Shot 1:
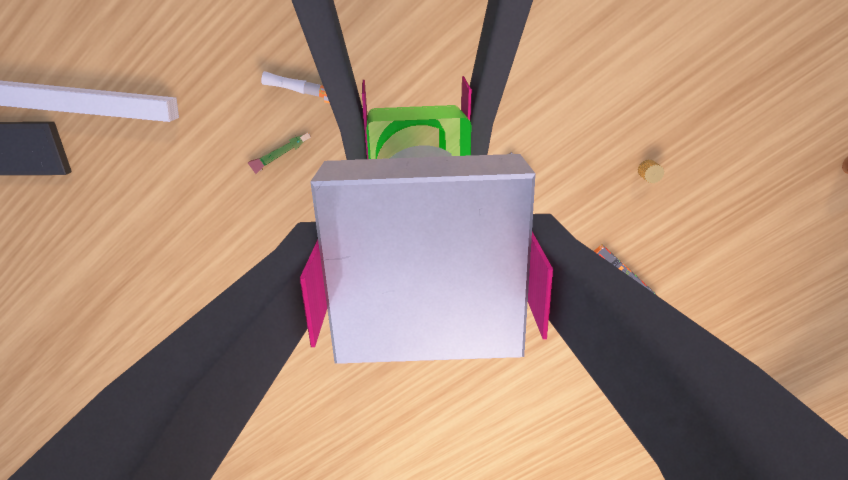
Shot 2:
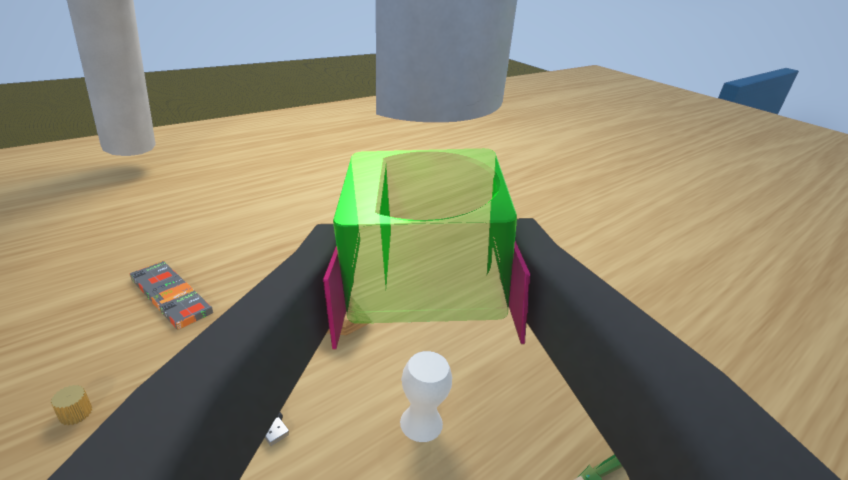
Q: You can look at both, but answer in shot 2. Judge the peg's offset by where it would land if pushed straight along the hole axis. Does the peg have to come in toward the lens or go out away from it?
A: in

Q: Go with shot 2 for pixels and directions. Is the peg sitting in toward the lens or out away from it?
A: out

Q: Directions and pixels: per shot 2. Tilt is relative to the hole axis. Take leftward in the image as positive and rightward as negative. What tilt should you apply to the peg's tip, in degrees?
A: -4°

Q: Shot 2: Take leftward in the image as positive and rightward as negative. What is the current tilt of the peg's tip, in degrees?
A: 4°

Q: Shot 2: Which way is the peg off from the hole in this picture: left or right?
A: right

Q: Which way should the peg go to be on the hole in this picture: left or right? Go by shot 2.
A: left

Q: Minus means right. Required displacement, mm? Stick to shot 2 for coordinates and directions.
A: 0.8 mm
